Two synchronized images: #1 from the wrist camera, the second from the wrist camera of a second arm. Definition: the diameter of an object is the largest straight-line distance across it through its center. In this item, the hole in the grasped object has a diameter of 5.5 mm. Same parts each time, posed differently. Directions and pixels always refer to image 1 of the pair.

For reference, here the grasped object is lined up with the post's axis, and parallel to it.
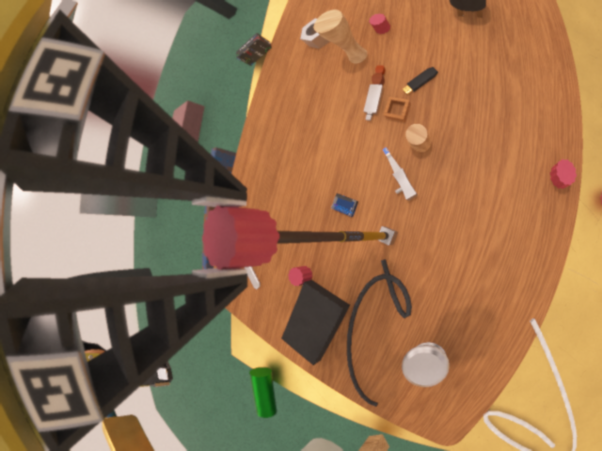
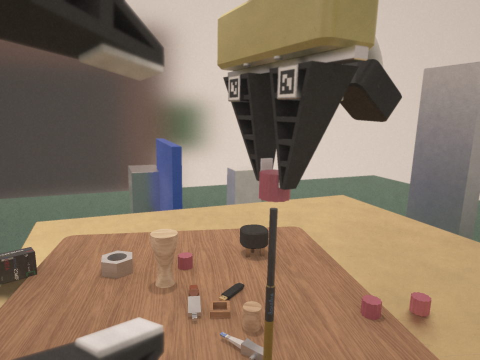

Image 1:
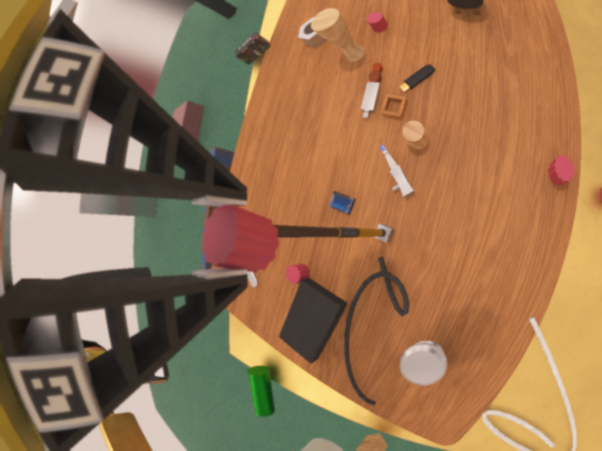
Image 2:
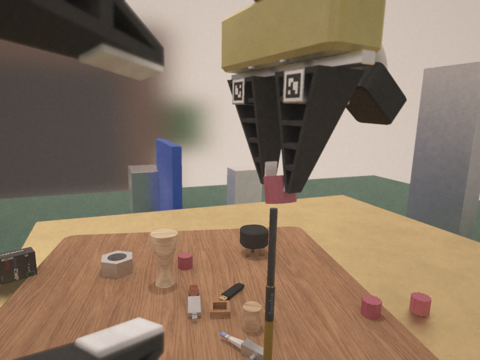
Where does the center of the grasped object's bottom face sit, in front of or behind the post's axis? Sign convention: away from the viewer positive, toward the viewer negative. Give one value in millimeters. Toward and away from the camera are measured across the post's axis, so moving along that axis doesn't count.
-2
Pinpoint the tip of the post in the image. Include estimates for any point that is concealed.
(264, 230)
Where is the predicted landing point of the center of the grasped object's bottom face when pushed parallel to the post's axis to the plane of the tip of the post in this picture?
(268, 244)
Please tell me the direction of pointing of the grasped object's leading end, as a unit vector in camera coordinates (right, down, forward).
[0.59, 0.24, 0.77]
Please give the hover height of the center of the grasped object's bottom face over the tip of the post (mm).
5 mm

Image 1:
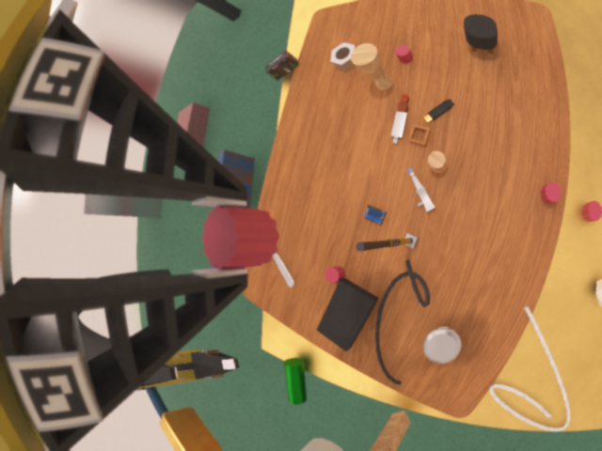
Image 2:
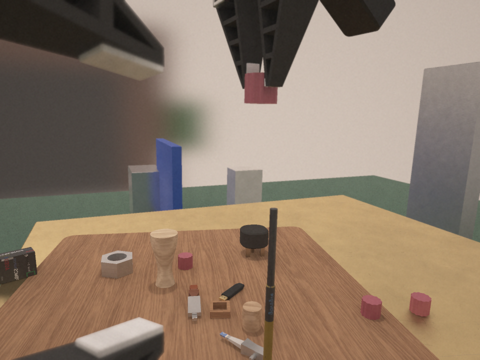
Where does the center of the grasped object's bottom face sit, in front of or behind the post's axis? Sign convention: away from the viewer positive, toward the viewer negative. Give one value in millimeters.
+9
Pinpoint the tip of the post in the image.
(359, 246)
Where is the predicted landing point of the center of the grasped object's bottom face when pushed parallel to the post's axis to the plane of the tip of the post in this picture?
(345, 236)
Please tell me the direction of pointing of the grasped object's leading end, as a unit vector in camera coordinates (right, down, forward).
[0.61, 0.03, 0.79]
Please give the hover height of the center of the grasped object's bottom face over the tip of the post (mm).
68 mm

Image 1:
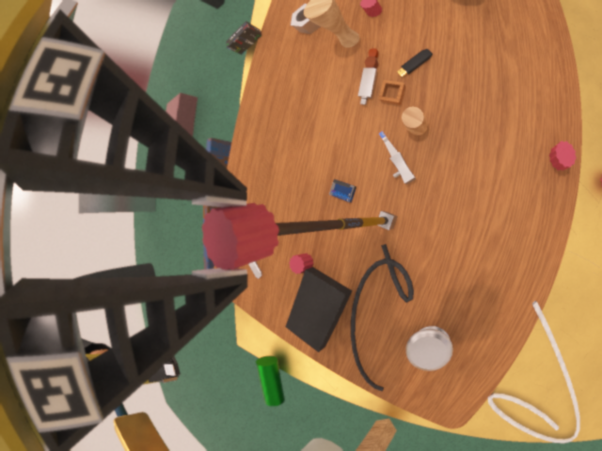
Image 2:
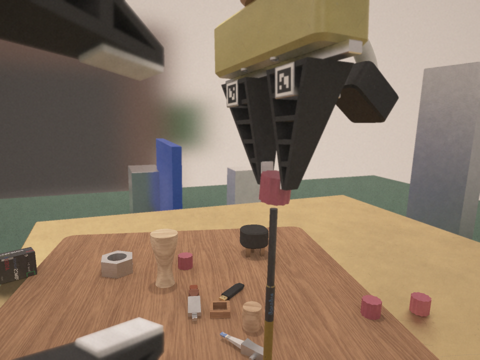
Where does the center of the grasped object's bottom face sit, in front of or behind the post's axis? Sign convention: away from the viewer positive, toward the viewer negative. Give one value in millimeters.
0
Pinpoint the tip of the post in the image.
(269, 229)
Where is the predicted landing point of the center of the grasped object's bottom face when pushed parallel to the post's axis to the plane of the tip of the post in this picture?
(269, 229)
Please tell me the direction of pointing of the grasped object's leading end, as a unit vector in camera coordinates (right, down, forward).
[0.60, -0.16, 0.78]
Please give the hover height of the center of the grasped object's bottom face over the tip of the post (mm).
6 mm
